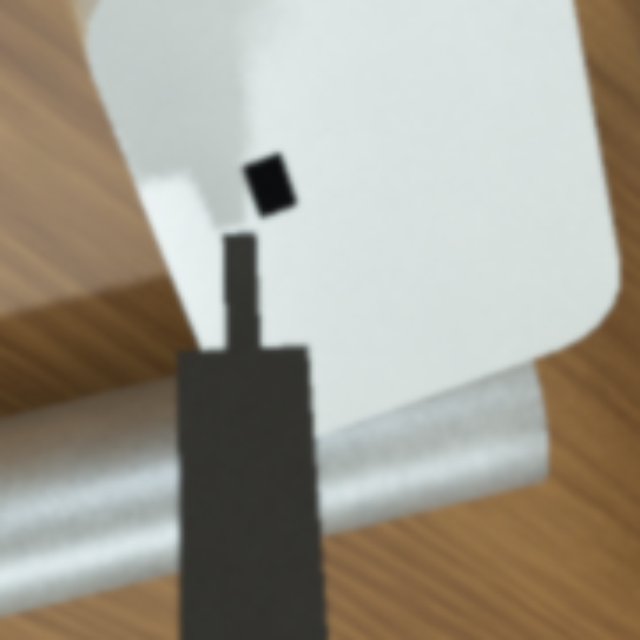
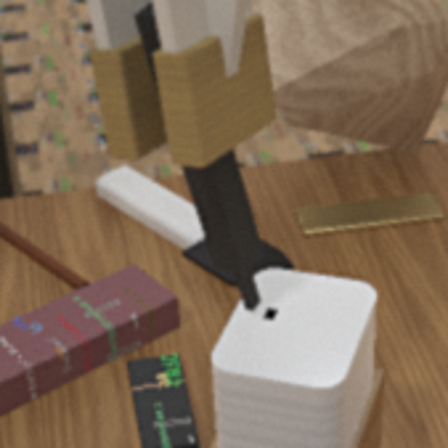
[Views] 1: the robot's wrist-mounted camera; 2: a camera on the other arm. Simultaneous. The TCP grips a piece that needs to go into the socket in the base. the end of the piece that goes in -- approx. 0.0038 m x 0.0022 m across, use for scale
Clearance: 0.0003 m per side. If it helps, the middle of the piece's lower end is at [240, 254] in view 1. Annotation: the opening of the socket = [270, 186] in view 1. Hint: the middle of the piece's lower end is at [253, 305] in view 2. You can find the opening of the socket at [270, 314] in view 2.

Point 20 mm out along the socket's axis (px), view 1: [340, 374]
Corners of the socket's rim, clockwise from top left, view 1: [240, 165], [281, 150], [299, 205], [259, 220]
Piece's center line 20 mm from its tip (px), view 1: [249, 488]
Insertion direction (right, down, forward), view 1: [-0.19, -0.71, 0.68]
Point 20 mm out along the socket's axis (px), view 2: [268, 238]
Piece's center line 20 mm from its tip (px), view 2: [230, 232]
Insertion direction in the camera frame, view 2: [0.01, 0.82, 0.57]
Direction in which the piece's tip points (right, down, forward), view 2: [0.22, 0.79, 0.57]
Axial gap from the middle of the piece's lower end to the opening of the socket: 3.1 mm
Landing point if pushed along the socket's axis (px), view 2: [253, 317]
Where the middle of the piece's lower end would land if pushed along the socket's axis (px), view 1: [231, 227]

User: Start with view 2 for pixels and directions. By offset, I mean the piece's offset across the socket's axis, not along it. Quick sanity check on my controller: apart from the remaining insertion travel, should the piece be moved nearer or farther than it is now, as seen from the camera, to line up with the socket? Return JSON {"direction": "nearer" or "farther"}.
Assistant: {"direction": "farther"}

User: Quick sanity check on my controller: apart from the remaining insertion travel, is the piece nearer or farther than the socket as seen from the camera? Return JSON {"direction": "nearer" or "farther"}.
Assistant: {"direction": "nearer"}

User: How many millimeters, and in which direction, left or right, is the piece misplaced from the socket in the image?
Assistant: 3.7 mm, left

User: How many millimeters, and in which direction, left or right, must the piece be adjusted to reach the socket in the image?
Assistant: 3.7 mm, right

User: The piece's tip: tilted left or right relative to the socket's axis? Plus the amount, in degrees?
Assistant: 12.0° right

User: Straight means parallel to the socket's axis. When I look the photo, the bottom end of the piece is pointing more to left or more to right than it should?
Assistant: right

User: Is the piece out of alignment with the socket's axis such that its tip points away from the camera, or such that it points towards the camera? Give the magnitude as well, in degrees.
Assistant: 0.7° away

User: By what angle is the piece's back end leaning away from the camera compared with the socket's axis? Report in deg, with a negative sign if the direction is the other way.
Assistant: -0.7
